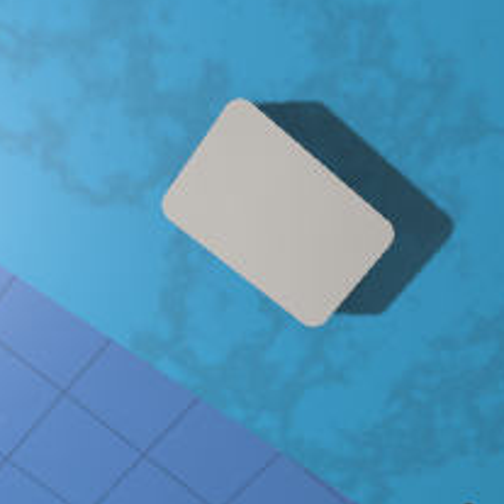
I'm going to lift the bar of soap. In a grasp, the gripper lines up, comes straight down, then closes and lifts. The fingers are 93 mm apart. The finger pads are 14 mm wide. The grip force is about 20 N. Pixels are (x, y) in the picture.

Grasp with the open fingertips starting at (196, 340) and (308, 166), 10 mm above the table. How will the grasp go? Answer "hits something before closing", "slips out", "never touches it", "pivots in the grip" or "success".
hits something before closing
